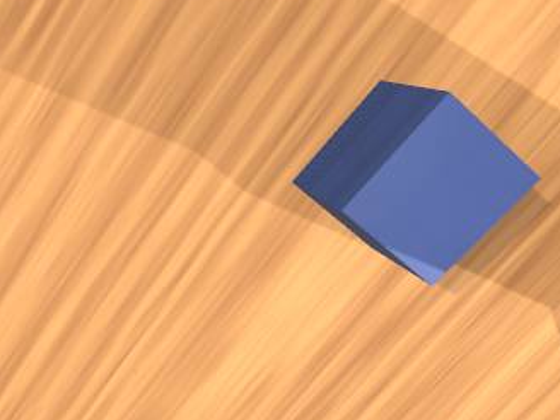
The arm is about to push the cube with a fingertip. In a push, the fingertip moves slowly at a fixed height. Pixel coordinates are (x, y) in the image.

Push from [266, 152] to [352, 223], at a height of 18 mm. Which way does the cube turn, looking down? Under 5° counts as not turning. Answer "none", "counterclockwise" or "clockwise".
counterclockwise
